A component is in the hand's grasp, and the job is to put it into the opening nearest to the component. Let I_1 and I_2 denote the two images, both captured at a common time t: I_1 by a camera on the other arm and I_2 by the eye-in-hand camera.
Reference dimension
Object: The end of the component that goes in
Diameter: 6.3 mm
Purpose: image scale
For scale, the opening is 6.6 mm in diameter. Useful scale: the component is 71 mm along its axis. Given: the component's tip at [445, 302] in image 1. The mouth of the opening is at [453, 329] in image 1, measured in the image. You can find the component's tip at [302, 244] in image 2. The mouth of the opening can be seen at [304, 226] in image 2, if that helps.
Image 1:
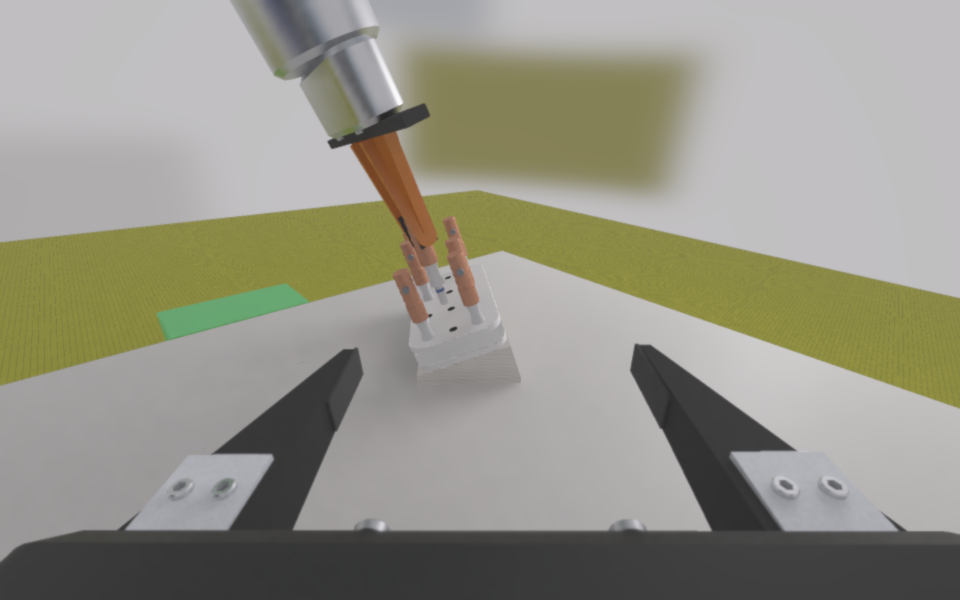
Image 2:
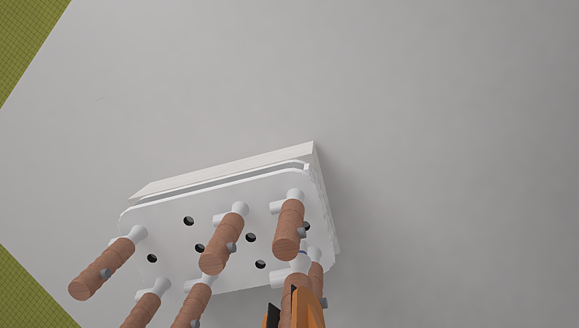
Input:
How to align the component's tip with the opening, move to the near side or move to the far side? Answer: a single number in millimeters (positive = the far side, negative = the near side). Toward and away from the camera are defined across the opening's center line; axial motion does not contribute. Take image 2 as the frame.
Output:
1
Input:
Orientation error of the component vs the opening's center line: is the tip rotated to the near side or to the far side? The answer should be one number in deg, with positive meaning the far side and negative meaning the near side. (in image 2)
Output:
1
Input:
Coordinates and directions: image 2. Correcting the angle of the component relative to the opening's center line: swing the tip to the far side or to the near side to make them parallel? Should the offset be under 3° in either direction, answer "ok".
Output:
ok
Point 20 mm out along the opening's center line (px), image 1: [444, 306]
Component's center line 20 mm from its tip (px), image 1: [435, 278]
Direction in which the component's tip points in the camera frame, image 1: [0.28, 0.85, 0.45]
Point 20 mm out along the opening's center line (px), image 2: [302, 244]
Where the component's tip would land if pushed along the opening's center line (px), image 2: [304, 223]
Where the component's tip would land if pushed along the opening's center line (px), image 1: [455, 328]
